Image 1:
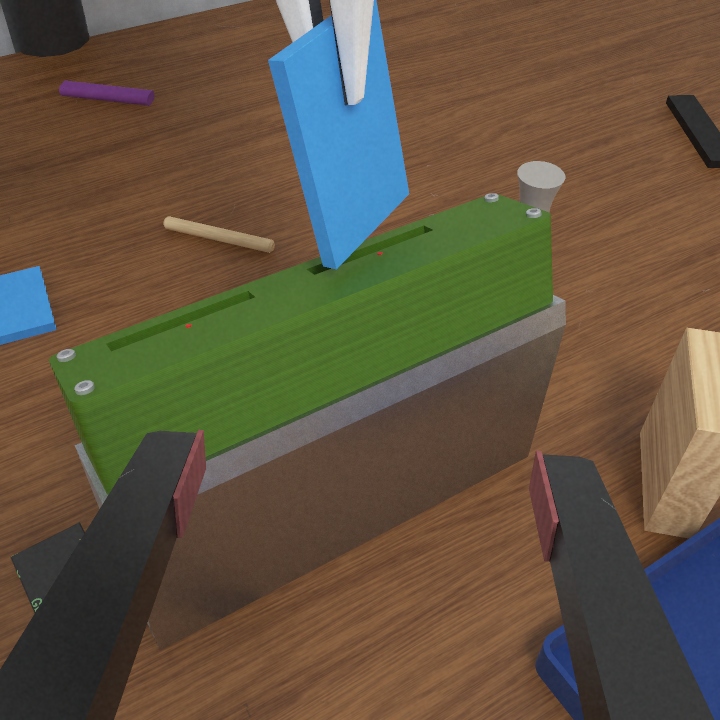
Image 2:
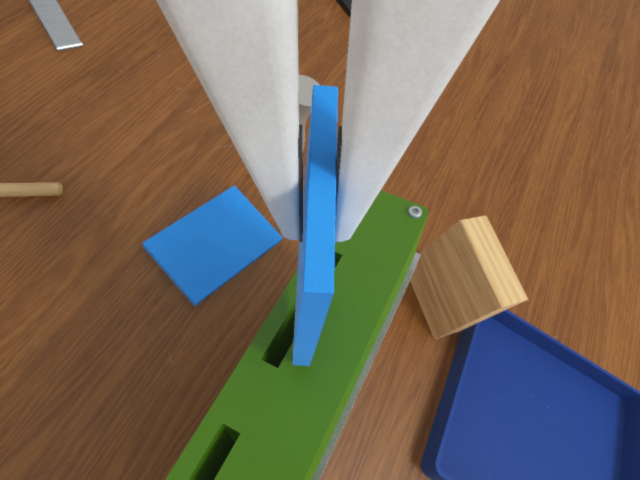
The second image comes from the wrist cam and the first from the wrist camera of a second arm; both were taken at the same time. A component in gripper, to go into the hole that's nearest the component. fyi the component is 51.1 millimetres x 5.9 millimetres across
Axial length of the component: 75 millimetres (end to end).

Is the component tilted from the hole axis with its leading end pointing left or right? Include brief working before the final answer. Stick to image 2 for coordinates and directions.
Leading end at (304, 292)
50 mm back along its center line: (314, 229)
If it were straight, that would be at (303, 202)
The difference has a component of 10.1 px right
At about 3.79 px/mm, that's 10.1 / 3.79 = 2.7 mm
Its back end leans asin(2.7 / 50) = 3° that way, so its leading end points left
Final answer: left
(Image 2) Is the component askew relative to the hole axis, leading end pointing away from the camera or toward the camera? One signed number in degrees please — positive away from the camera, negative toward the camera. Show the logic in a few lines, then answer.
If it were straight, the component would be seen about 29° from end-on
It's seen about 19° from end-on
Its back end leans 29 - 19 = 10° toward the camera, so its leading end points away from the camera
Final answer: 10
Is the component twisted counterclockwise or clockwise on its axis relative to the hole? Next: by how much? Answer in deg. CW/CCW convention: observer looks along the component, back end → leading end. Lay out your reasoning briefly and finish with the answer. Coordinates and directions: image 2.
Across its leading end, its midline runs from (296, 292) to (312, 293)
Matched to the hole, that would run from (297, 288) to (311, 296)
So it's rolled about 25° counterclockwise
Final answer: 25° counterclockwise
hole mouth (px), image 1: (371, 249)
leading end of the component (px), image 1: (368, 229)
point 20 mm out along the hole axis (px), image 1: (363, 198)
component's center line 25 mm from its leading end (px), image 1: (355, 168)
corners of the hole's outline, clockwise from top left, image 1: (306, 269), (423, 225), (433, 230), (314, 274)
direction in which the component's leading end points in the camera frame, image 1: [0.19, 0.74, 0.65]
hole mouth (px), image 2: (304, 303)
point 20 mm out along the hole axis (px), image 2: (304, 275)
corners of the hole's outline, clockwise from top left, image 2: (327, 248), (342, 254), (277, 368), (260, 359)
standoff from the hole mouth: 8.1 mm
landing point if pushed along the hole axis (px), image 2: (304, 303)
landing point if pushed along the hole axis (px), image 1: (371, 249)
